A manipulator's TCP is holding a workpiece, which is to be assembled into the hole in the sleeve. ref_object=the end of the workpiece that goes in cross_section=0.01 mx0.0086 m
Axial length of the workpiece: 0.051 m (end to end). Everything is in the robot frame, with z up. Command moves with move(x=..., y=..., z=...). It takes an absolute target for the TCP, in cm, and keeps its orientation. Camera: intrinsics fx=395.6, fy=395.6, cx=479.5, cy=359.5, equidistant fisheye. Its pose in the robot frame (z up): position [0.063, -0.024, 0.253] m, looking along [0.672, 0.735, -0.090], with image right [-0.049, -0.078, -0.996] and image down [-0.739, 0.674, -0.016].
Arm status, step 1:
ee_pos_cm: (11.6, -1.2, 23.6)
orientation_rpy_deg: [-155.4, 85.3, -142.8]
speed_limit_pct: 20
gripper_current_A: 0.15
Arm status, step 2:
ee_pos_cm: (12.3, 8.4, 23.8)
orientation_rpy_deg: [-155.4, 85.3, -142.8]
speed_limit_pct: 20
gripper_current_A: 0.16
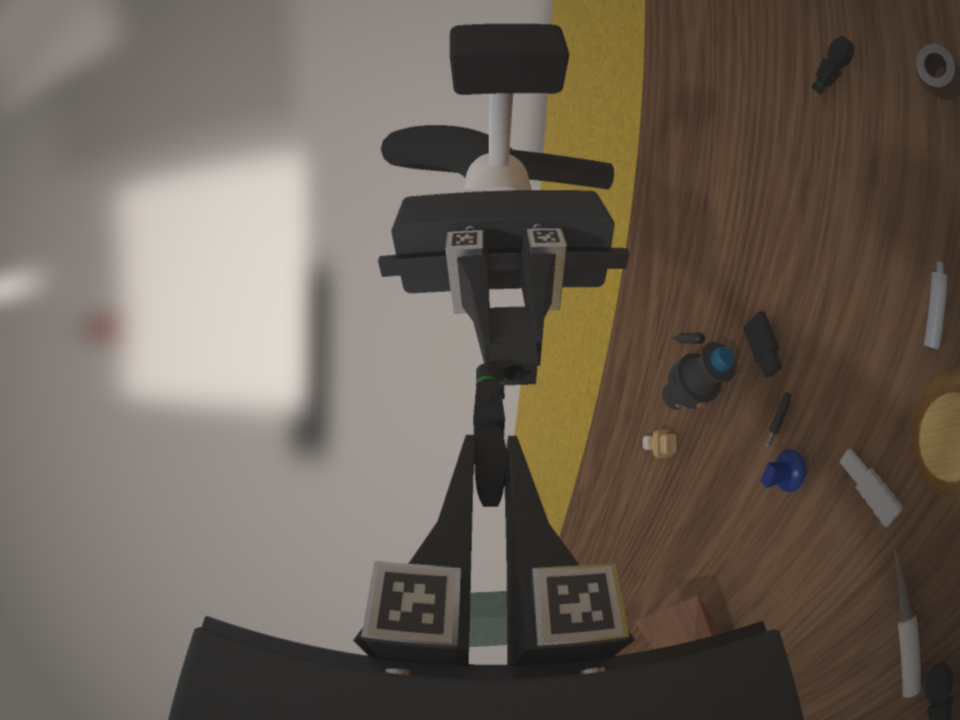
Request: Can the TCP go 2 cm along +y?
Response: move(x=12.3, y=10.4, z=23.8)
